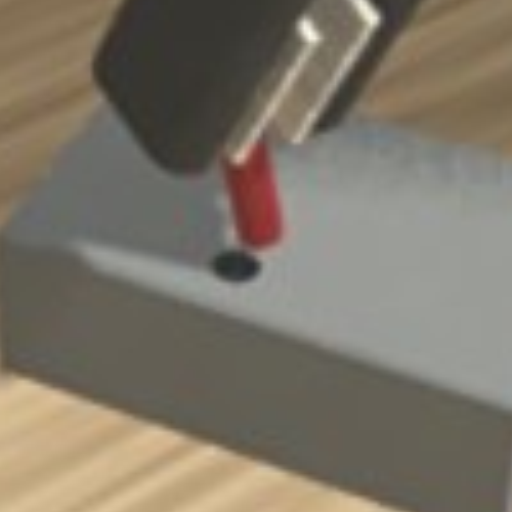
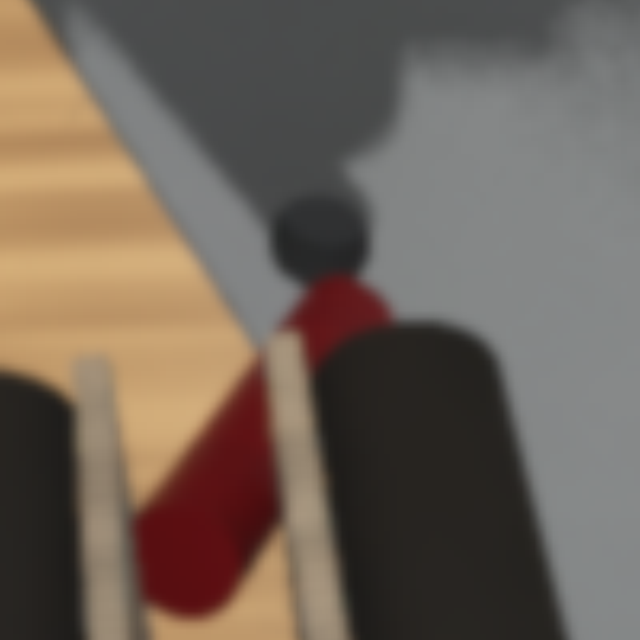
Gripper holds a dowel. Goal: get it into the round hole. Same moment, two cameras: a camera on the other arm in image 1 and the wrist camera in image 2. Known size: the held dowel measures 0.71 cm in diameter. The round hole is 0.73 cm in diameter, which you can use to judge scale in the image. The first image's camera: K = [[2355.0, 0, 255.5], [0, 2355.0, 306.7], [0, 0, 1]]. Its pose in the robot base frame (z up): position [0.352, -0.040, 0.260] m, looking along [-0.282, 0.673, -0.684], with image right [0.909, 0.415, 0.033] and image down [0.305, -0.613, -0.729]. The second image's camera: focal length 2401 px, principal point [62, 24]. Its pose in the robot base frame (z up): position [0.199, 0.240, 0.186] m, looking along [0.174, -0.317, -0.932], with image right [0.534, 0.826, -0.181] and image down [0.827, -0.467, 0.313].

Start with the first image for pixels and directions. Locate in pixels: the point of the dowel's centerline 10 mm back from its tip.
[250, 183]
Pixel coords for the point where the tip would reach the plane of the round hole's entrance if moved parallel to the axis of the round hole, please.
[259, 271]
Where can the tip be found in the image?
[260, 232]
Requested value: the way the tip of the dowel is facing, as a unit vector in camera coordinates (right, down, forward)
[0.15, 0.66, 0.74]
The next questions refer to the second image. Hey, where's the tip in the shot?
[345, 324]
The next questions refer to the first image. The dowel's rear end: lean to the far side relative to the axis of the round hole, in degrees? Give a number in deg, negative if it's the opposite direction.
-5
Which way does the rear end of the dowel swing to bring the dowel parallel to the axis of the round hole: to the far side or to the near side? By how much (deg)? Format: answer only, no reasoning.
far side, 5 degrees
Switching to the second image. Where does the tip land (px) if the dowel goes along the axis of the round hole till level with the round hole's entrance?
[352, 278]
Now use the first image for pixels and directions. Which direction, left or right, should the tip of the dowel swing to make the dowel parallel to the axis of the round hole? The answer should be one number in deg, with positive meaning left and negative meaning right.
10
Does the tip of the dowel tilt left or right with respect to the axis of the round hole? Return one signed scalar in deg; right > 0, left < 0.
10
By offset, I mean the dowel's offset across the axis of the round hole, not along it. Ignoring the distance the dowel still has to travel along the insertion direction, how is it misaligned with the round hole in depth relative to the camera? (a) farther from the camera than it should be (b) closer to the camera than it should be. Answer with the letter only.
b
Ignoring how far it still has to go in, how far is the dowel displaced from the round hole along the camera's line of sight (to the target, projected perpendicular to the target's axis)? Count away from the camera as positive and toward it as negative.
-1 mm
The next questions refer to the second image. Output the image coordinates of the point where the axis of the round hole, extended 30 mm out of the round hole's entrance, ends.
[278, 445]
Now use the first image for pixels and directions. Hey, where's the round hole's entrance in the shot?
[235, 266]
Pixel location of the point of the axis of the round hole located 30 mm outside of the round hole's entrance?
[241, 104]
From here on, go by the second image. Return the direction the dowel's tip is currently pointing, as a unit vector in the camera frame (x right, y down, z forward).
[0.37, -0.27, 0.89]
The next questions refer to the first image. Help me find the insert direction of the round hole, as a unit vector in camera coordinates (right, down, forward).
[-0.03, 0.73, 0.68]
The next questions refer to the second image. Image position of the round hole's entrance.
[319, 242]
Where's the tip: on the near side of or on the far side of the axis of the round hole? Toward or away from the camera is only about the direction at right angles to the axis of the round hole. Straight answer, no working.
far side
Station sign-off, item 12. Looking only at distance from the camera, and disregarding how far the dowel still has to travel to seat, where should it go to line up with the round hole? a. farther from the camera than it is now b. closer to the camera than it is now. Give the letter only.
b
